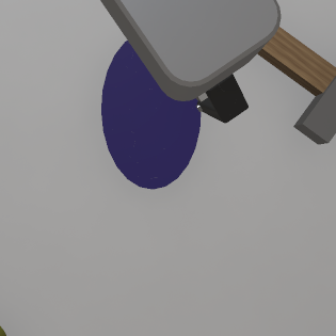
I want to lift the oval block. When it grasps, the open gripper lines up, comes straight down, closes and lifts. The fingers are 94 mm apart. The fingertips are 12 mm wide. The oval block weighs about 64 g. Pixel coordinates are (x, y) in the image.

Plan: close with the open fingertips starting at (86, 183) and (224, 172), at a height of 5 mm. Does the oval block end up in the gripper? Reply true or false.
false
